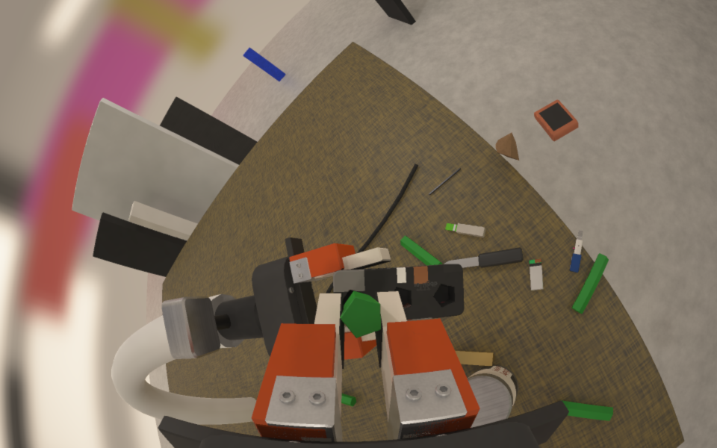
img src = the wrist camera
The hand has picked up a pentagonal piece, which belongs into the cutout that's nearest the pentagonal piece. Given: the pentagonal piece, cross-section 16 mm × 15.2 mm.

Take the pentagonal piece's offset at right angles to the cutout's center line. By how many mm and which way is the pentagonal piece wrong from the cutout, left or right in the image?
2.5 mm right
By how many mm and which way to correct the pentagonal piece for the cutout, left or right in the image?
2.5 mm left
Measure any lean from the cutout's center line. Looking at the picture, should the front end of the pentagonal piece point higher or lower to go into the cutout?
higher
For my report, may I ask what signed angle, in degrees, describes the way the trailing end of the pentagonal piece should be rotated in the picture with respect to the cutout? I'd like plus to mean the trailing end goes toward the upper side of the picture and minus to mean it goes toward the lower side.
-4°
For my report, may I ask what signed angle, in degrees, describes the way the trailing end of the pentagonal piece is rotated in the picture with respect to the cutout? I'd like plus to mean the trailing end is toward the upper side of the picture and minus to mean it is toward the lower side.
+4°
